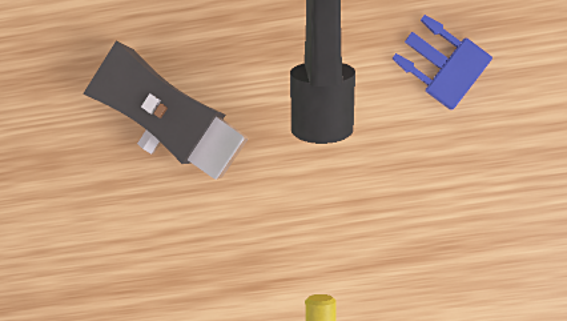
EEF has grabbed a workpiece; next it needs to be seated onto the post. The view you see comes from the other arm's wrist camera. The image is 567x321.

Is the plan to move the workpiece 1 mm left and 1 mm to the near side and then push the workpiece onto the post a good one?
Not yet. That move goes the wrong way. Swing the workpiece's tail end 20.9° to the far side, pivoting on its leading end. Move the workpiece 1 mm left and 1 mm to the far side. Then guide it straight on.
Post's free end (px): [320, 297]
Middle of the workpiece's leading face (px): [322, 130]
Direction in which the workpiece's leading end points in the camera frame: [0.04, 0.83, 0.55]
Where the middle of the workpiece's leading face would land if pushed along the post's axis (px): [323, 299]
